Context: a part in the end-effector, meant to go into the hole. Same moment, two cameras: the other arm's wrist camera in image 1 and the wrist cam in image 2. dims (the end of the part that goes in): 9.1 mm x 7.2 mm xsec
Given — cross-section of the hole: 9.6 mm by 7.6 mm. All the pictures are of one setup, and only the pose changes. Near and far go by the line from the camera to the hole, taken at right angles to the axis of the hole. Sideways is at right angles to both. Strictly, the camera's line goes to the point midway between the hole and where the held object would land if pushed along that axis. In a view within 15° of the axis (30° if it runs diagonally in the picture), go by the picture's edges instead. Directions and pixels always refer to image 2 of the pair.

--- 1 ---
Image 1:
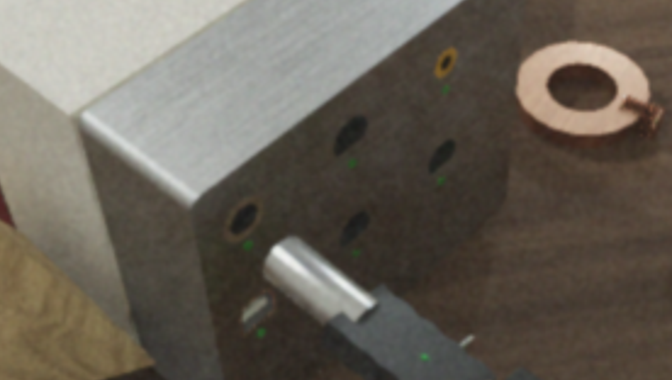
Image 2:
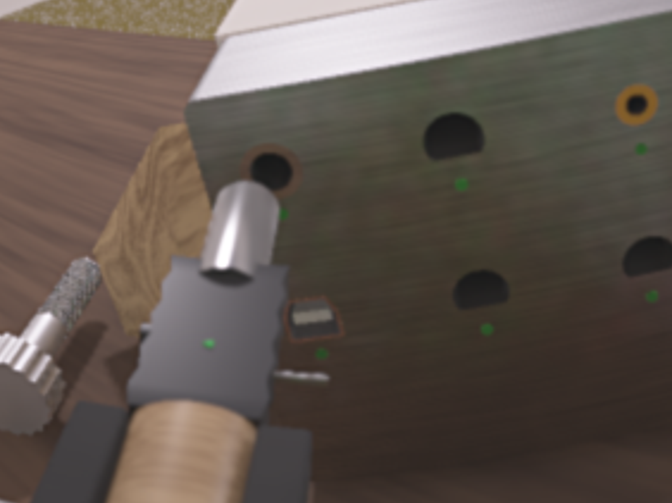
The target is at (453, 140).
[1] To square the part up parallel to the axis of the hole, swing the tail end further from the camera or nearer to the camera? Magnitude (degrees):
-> 4° nearer
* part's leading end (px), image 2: (247, 207)
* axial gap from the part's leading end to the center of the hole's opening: 11.7 mm

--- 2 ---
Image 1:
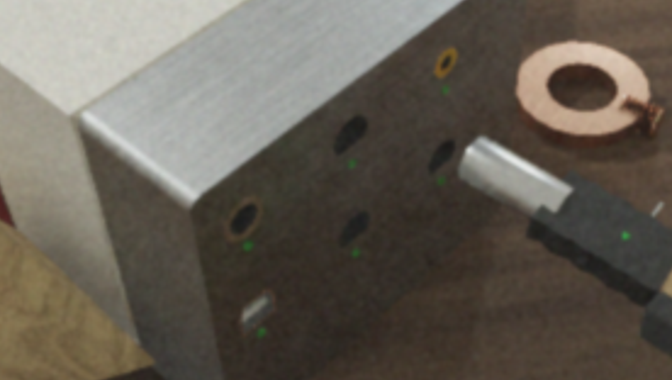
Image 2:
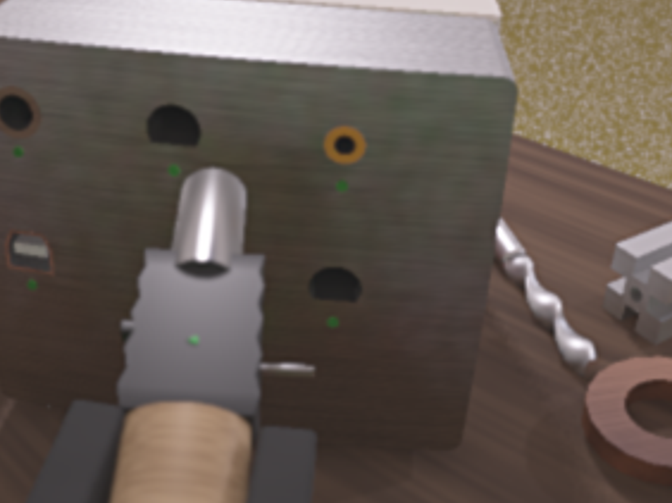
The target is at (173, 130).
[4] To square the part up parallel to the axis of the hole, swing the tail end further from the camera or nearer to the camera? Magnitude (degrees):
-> 3° nearer
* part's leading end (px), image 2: (214, 193)
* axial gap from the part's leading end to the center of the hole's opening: 21.6 mm
